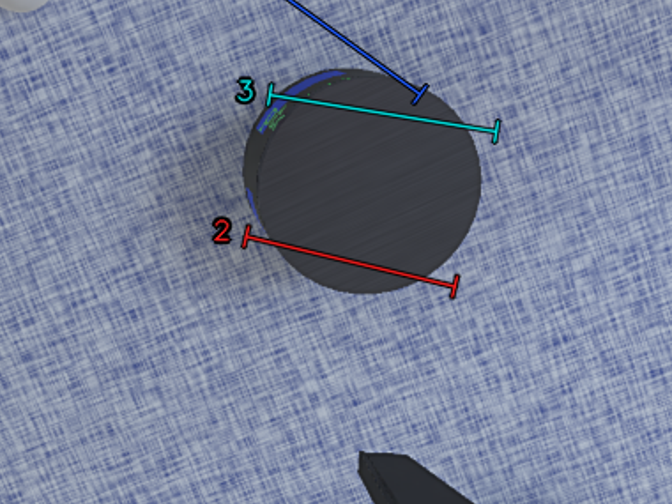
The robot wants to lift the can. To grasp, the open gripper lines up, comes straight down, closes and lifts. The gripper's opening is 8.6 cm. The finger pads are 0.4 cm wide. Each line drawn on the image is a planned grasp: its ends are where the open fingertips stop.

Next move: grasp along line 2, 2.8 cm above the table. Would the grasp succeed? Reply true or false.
false
